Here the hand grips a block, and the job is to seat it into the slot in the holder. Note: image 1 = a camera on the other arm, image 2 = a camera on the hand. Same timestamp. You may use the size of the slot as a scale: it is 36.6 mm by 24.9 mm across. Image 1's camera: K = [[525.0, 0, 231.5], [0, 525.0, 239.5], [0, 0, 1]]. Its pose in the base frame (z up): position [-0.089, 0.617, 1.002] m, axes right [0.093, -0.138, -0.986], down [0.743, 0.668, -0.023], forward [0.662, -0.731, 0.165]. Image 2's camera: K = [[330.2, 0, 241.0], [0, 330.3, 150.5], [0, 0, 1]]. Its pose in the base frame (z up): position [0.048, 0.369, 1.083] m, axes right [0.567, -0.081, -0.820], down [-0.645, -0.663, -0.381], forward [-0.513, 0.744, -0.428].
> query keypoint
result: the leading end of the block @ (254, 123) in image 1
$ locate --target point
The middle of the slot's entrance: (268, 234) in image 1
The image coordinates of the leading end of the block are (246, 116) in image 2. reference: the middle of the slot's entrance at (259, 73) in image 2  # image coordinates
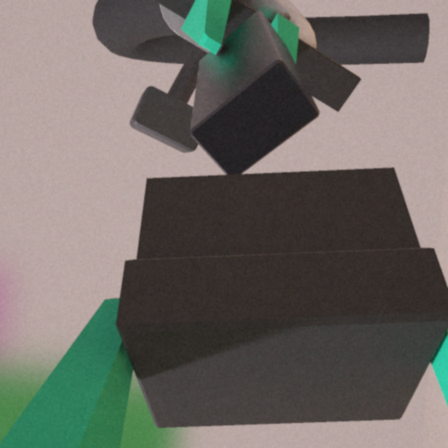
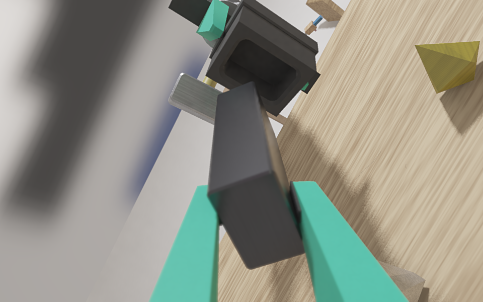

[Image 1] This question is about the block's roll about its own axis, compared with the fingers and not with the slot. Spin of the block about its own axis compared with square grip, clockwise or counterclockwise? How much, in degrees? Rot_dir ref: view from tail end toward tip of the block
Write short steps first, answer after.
Across its tip, its midline runs from (211, 156) to (299, 88)
Square in the fingers, that would run from (226, 168) to (284, 75)
So it's rolled about 21° counterclockwise
Answer: Counterclockwise, 21°
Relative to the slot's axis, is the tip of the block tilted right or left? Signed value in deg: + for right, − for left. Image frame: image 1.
2
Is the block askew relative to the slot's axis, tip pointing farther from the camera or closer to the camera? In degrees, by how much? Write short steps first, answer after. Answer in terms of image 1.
Tip at (254, 123)
50 mm back along its center line: (246, 73)
If it were straight, that would be at (247, 29)
The difference has a component of 40.7 px farther from the camera
At about 2.76 px/mm, that's 40.7 / 2.76 = 14.7 mm
Its tail end leans asin(14.7 / 50) = 17° that way, so its tip points closer to the camera
Answer: Closer, 17°
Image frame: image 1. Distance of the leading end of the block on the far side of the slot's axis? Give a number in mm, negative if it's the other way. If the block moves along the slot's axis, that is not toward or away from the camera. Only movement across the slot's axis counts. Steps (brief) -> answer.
Image 1: tip at (254, 123), slot at (268, 234)
Image 2: tip at (246, 116), slot at (259, 73)
Let g be the gap along the axis, d the offset away from image 1's camera, and s the offset to the right in image 1
s ≈ -1.3 mm
In image 1 it looks 29.2 mm out along the axis: 0.75 g - 0.66 d = 29.2
In image 2 it looks -3.0 mm across the axis (right is positive): 0.49 d + 0.87 s = -3.0
Solving: g = 35.6 mm, d = -3.8 mm
Answer: -3.8
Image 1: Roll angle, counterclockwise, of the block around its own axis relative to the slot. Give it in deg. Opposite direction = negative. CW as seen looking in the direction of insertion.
-36
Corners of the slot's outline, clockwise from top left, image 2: (242, 37), (300, 74), (273, 105), (219, 73)
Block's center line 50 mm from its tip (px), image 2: (253, 172)
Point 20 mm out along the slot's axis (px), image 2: (256, 94)
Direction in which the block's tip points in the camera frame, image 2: [-0.03, -0.47, 0.88]
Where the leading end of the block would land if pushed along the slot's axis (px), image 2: (253, 77)
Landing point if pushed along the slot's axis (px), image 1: (262, 223)
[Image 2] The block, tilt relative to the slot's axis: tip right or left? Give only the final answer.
Left
